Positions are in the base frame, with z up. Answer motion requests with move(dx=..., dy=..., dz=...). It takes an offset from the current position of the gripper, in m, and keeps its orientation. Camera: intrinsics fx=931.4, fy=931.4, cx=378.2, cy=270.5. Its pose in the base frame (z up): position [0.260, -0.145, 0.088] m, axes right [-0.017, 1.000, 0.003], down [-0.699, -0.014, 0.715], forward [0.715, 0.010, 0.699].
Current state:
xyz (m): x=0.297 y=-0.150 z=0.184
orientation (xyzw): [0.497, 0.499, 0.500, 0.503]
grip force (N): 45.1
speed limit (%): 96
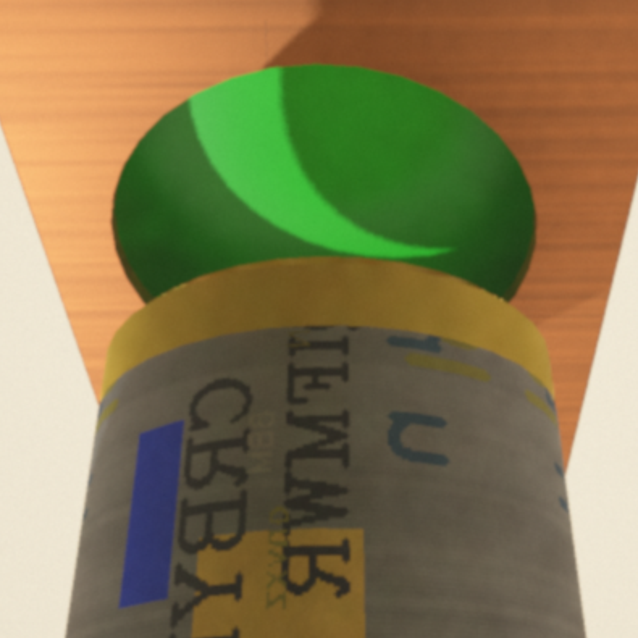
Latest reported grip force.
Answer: 45.1 N
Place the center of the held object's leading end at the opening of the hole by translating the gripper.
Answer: move(dx=0.013, dy=-0.001, dz=-0.007)
